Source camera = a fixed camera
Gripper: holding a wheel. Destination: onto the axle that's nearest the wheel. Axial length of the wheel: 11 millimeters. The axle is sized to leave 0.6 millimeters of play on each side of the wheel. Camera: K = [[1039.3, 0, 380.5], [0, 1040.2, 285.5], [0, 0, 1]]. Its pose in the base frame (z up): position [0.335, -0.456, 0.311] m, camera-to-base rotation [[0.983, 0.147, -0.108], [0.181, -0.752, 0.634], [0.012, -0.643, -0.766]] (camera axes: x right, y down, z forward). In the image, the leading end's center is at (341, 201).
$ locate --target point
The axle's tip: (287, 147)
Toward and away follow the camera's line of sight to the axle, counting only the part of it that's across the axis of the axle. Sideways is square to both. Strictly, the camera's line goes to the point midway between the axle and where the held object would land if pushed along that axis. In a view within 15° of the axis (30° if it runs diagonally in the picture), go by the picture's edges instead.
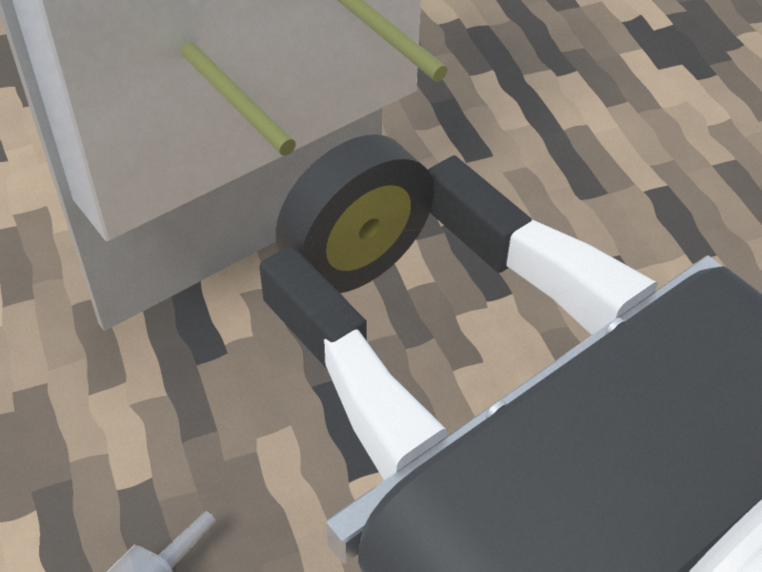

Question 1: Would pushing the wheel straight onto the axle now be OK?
Yes. It's lined up and straight, so slide it straight on.
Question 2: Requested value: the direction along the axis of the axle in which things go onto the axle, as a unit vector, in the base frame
[-0.74, 0.68, 0.00]
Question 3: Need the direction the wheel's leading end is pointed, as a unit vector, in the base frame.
[-0.74, 0.68, 0.00]
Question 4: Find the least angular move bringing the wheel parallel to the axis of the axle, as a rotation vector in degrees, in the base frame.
[0, 0, 0]
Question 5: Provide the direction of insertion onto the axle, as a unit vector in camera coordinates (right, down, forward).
[-0.60, -0.62, 0.51]
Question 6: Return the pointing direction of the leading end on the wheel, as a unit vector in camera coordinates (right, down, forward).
[-0.60, -0.62, 0.51]
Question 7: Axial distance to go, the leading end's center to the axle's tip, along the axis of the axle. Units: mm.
24 mm
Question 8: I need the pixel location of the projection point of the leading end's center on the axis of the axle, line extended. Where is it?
(342, 201)
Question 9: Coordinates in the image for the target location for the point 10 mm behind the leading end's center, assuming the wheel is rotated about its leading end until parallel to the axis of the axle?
(365, 225)
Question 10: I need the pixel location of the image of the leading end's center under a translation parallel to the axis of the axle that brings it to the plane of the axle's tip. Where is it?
(287, 148)
